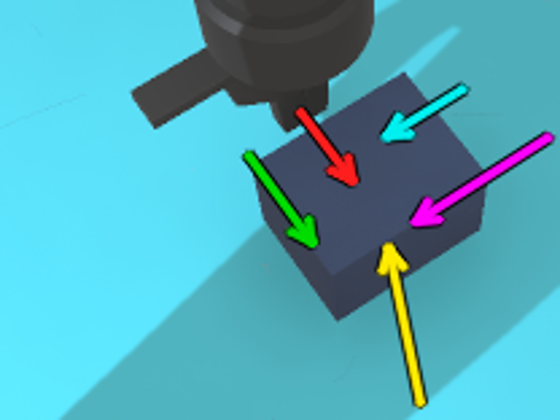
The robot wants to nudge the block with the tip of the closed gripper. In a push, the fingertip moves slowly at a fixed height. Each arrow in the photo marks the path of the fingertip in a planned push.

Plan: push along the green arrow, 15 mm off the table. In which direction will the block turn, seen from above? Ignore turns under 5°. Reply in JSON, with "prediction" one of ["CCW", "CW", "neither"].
{"prediction": "CCW"}
